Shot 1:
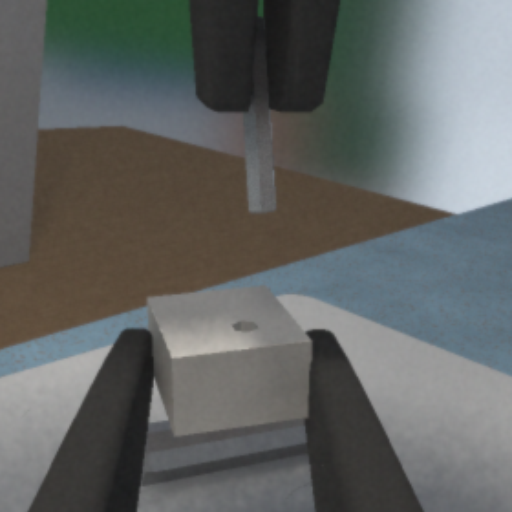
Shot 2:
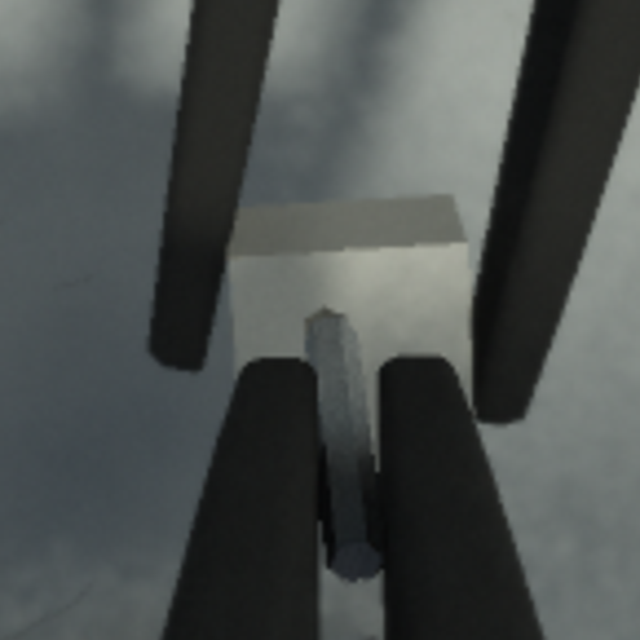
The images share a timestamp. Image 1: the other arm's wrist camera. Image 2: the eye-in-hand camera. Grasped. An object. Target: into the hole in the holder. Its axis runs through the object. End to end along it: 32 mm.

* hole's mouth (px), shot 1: (245, 326)
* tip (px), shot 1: (262, 211)
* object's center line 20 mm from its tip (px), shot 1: (255, 92)
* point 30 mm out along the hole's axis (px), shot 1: (244, 174)
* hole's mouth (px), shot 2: (326, 329)
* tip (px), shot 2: (330, 335)
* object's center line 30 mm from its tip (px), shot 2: (354, 544)
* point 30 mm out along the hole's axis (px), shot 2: (340, 457)
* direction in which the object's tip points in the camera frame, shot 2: [-0.06, -0.44, 0.89]
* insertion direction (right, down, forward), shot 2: [-0.04, -0.27, 0.96]
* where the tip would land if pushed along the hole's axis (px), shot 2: (319, 237)
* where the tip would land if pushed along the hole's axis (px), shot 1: (262, 350)
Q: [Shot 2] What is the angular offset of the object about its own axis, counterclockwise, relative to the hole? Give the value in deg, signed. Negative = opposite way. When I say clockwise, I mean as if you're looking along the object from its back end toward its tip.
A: -20.8
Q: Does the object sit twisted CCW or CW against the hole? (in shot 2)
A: It sits twisted 20.8° CW.
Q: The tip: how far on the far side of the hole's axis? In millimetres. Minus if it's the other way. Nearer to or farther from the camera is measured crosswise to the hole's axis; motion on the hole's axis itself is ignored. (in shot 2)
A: -10.8
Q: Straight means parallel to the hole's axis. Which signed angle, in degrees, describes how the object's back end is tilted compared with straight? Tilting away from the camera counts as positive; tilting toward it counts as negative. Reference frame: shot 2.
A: +10.5°
